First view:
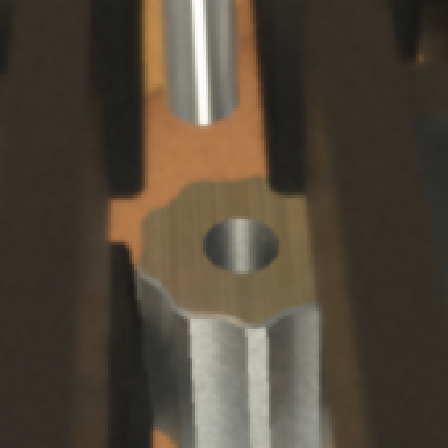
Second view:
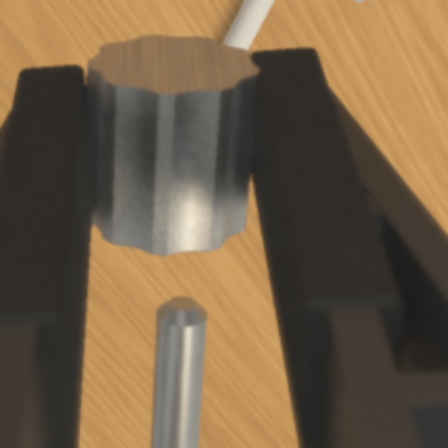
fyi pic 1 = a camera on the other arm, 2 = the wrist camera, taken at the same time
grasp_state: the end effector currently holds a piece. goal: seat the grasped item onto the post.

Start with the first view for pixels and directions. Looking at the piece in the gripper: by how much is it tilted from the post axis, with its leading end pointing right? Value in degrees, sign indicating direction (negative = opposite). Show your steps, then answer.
Leading end at [241, 245]
10 mm back along its center line: [244, 344]
If it were straight, that would be at [244, 344]
The difference has a component of 0.0 px left
At about 13.78 px/mm, that's 0.0 / 13.78 = 0.0 mm
Its back end leans asin(0.0 / 10) = 0° that way
So: 0
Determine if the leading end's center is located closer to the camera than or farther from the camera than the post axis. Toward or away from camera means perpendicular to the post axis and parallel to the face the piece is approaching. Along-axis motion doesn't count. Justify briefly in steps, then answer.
The first view: leading end at [241, 245], post at [202, 111]
The second view: leading end at [165, 218], post at [182, 303]
Let g be the gap along the axis, d the offset away from the first view's camera, and s the offset to the right in the first view
s ≈ 2.2 mm
In the first view it looks 9.4 mm out along the axis: 0.76 g - 0.65 d + 0.01 s = 9.4
In the second view it looks 7.9 mm out along the axis: 0.85 g + 0.52 d - 0.04 s = 7.9
Solving: g = 10.6 mm, d = -2.0 mm
So: Closer
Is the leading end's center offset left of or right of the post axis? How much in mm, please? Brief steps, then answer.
Leading end at [241, 245], post at [202, 111]
Gap along the axis ≈ 10.6 mm
Pushed straight on, it lands at [236, 130]
Its miss has a component of 33.1 px right
Scale that way ≈ 14.77 px/mm
Offset = 33.1 / 14.77 = 2.2 mm
So: Right, 2.2 mm
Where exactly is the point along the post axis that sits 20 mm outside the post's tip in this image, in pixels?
[213, 318]
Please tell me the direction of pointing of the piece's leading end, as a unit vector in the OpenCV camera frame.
[-0.11, -0.85, -0.52]
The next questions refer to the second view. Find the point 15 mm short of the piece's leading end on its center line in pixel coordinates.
[172, 69]
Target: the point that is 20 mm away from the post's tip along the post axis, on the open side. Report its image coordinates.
[193, 119]
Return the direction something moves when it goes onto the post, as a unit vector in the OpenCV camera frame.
[0.02, 0.88, 0.47]
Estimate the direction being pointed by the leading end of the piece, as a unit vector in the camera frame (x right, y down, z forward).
[0.02, 0.88, 0.47]
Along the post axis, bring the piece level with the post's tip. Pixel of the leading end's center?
[160, 313]
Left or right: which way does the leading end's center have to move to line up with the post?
Right
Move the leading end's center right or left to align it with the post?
Right
